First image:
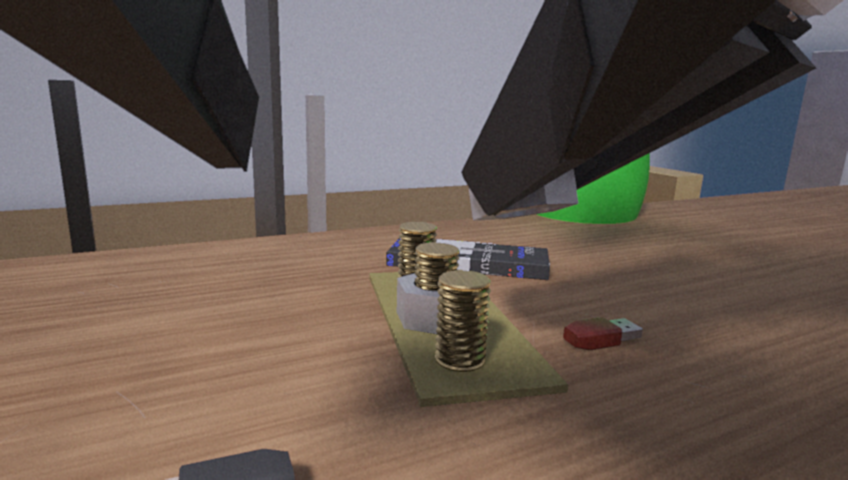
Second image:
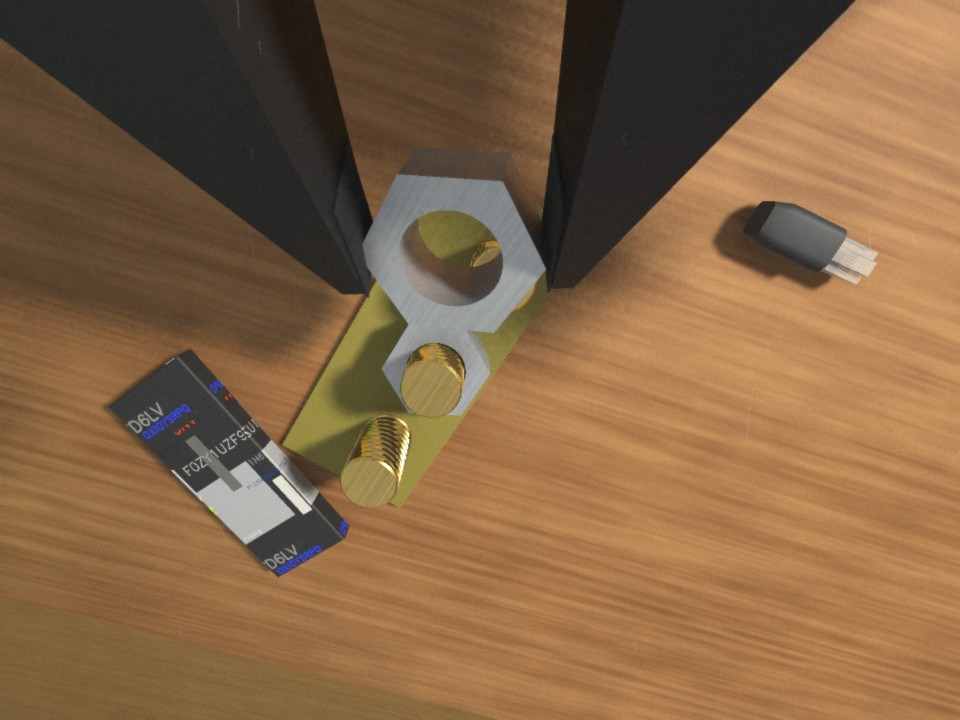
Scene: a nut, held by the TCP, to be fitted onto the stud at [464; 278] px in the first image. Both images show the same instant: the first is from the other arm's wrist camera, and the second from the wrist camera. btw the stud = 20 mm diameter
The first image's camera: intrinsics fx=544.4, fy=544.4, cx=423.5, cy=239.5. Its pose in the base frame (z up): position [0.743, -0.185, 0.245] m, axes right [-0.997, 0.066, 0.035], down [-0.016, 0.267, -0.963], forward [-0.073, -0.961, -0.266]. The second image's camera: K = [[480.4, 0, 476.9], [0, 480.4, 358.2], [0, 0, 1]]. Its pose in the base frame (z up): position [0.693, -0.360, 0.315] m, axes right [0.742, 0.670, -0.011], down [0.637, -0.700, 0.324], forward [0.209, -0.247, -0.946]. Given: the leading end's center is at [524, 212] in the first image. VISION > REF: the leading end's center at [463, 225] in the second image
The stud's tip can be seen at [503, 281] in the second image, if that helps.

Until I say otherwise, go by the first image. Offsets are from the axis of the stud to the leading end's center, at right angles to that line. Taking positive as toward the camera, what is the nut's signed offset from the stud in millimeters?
+1.7 mm

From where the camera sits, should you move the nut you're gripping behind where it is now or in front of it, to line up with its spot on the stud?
Behind

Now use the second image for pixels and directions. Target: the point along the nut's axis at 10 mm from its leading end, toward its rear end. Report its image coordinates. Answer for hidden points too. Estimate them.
[456, 245]

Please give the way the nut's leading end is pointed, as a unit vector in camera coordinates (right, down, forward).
[0.13, -0.62, 0.77]

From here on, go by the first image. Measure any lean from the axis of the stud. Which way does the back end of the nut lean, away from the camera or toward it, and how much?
Away from the camera, 17 degrees.

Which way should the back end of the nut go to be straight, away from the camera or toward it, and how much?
Toward the camera, 17 degrees.

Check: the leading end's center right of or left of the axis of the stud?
right

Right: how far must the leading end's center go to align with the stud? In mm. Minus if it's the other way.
-19.6

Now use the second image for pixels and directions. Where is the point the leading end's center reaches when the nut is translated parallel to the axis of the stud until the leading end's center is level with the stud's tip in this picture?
[467, 219]

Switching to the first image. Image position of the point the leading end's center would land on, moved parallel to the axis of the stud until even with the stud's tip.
[518, 284]

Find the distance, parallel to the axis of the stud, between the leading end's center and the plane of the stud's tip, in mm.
26.6 mm

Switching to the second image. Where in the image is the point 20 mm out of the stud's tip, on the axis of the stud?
[506, 295]

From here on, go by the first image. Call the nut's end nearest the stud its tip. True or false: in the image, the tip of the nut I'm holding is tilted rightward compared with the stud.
True

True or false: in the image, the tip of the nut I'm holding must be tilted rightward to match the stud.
False

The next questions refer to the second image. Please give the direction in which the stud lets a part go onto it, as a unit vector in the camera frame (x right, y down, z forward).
[0.01, -0.32, 0.95]

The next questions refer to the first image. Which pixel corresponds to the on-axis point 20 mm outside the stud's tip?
[467, 226]

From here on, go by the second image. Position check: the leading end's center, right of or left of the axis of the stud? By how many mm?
10.1 mm left

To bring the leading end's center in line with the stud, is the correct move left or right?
right

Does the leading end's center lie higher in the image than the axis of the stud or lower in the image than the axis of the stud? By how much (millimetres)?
16.9 mm higher

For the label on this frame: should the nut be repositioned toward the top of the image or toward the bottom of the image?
Bottom
